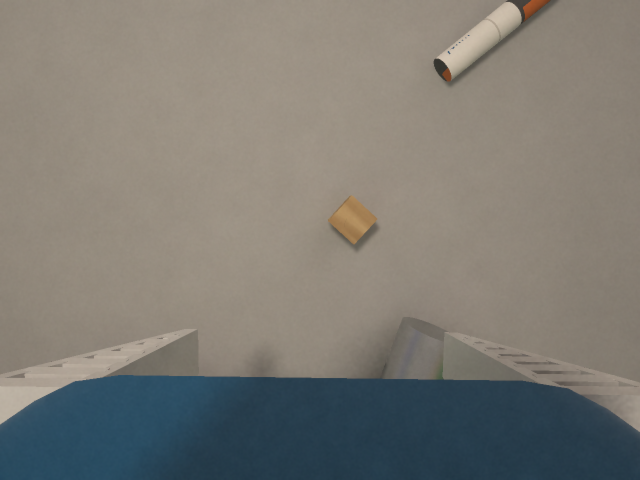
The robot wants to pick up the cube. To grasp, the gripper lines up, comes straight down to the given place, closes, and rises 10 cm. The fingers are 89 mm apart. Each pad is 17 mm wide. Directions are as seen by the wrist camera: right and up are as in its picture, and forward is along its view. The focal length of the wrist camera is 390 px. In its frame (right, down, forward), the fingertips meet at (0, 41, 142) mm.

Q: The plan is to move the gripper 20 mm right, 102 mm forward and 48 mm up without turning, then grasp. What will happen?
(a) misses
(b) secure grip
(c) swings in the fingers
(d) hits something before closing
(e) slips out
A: b
